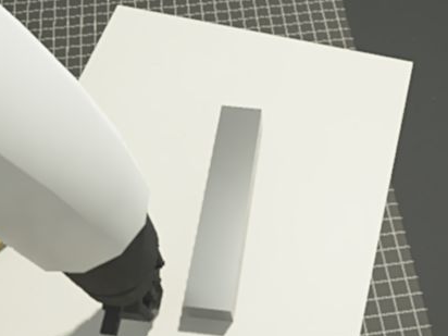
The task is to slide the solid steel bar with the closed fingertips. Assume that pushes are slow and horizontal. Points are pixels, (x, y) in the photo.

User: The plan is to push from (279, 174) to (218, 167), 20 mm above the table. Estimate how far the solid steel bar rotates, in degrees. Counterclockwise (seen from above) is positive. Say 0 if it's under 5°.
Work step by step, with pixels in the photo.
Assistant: In the photo, it goes mostly left.
The center of mass is at (227, 207).
The push's line passes above the center of mass.
Pushing left, above the center of mass, turns it counterclockwise.
Answer: 25
